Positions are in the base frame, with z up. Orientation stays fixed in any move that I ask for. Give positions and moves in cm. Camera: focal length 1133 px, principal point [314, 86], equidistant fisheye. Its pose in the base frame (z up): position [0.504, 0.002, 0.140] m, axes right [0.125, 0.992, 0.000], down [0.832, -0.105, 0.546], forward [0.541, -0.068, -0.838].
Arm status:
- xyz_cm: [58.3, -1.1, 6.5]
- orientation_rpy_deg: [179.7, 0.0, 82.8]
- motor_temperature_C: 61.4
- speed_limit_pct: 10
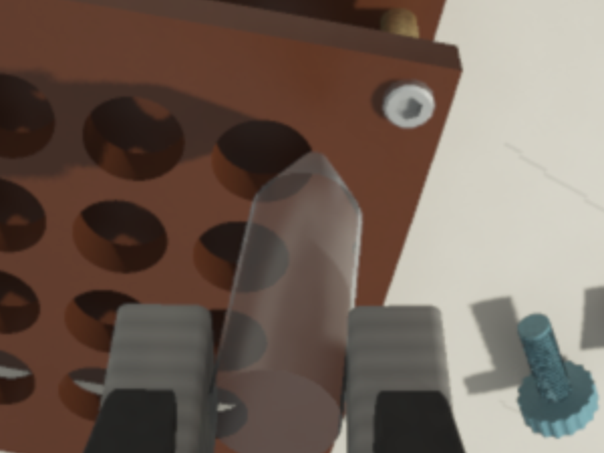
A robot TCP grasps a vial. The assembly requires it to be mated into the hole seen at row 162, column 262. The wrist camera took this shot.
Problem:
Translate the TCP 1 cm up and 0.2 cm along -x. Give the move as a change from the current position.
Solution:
[-0.2, 0.0, 1.0]

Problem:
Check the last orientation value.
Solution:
[179.7, 0.0, 82.8]

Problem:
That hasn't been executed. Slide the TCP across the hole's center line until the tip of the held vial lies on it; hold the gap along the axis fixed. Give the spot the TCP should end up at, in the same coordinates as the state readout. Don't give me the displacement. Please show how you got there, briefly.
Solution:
Now at [58.3, -1.1, 6.5]
Move by [0.4, -0.7, 0.0]
x: 58.3 + 0.4 = 58.7
y: -1.1 - 0.7 = -1.8
z: 6.5 + 0.0 = 6.5
Final answer: [58.7, -1.8, 6.5]
